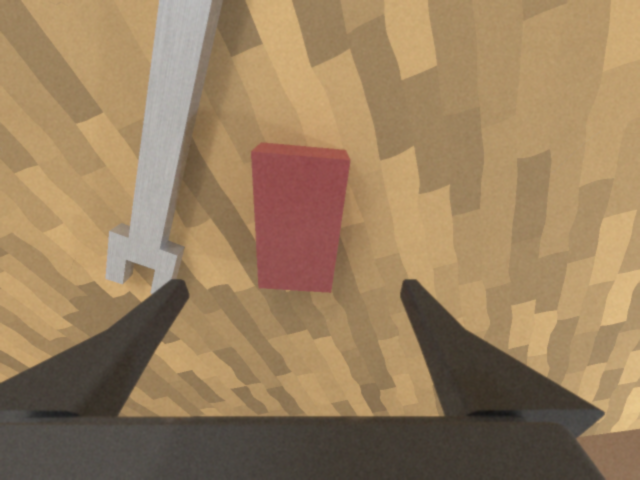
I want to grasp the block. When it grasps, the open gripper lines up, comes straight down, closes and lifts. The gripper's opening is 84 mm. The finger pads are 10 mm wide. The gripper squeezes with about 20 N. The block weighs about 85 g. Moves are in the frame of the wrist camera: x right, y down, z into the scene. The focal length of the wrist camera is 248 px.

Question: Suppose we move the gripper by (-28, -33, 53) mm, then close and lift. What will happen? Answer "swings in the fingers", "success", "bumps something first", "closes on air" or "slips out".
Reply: bumps something first

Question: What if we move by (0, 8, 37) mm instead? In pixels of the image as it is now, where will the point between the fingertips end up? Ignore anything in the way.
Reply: (301, 289)

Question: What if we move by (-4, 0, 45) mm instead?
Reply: (294, 273)

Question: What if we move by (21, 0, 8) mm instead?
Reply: (345, 284)

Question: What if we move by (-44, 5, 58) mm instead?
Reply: (234, 278)

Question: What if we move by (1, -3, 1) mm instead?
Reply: (296, 278)

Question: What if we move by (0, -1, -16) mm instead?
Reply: (289, 293)

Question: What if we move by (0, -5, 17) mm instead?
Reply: (298, 269)

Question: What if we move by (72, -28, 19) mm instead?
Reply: (450, 221)
